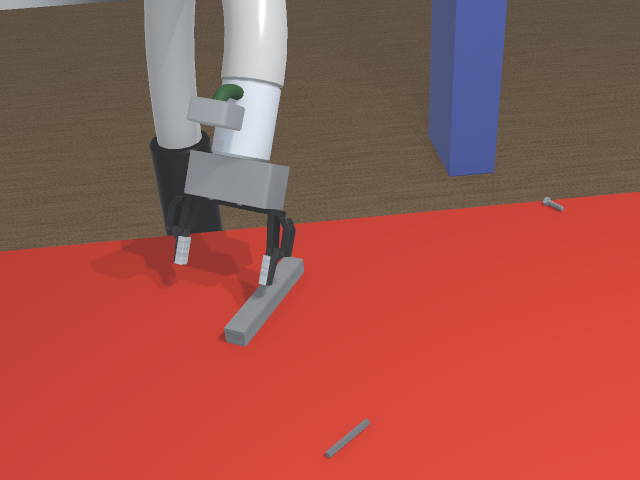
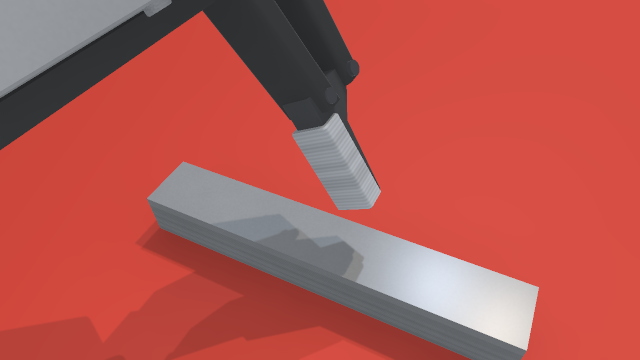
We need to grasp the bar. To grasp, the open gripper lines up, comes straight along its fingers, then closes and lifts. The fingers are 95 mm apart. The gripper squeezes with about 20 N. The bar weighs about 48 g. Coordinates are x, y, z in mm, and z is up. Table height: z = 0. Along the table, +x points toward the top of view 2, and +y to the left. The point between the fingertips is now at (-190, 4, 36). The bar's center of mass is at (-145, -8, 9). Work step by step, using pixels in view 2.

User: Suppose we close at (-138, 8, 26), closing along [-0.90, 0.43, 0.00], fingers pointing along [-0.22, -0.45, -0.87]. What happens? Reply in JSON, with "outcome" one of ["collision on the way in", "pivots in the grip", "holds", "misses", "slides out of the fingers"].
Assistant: Open fingertips: (189, 326) and (331, 125)
Their height above the table: 26 mm
Way in: clear.
Between the pads: nothing. They close 6 mm short of it.
Answer: {"outcome": "misses"}
